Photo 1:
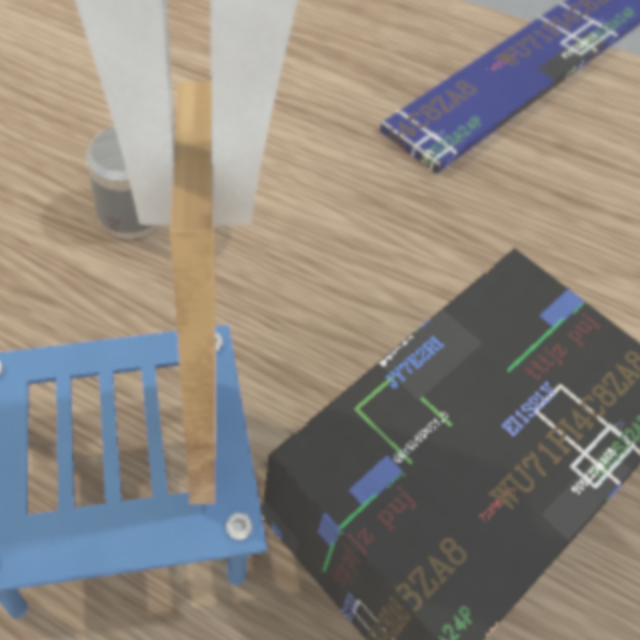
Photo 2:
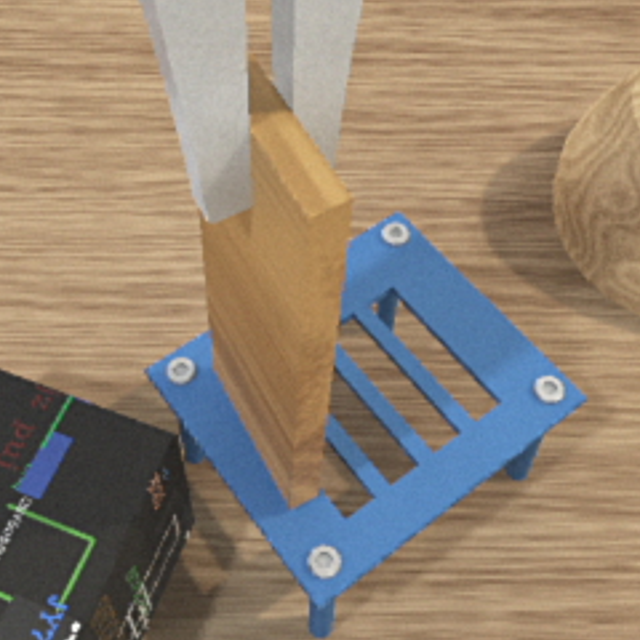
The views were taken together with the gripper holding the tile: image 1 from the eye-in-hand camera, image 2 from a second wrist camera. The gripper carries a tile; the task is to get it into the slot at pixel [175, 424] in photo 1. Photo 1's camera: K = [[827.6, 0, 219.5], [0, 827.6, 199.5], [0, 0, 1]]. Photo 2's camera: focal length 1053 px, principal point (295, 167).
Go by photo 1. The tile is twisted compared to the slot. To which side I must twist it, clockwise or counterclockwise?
Counterclockwise
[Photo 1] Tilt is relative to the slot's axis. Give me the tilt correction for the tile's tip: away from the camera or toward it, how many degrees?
Away from the camera, 2.8°
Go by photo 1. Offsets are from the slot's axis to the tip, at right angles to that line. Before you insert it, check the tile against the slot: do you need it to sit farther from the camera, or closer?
Farther
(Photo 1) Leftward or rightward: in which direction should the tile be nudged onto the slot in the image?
Leftward
